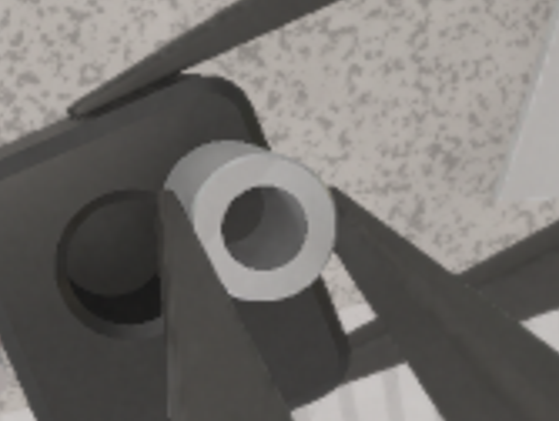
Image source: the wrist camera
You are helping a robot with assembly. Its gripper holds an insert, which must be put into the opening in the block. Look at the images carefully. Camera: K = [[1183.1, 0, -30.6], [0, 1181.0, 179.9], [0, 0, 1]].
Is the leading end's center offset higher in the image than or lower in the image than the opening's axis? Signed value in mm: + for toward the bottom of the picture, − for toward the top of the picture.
-9.3
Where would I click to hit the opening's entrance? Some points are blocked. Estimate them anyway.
(131, 265)
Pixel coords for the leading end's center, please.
(226, 206)
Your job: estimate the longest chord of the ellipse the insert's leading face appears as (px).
133 px
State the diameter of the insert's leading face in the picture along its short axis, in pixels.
128 px
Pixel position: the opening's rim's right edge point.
(194, 265)
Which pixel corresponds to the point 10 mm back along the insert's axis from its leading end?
(244, 216)
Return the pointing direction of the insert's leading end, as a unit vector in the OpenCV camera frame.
[0.00, -0.10, 0.99]
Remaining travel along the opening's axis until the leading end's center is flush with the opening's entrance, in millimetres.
Can't tell exactly from nearly end-on: about 0 to 17 mm. A look from the side would settle it.
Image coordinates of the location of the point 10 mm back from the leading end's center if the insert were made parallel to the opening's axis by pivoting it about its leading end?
(244, 216)
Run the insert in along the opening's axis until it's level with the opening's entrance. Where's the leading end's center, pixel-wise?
(212, 198)
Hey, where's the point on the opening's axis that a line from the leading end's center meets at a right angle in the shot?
(140, 276)
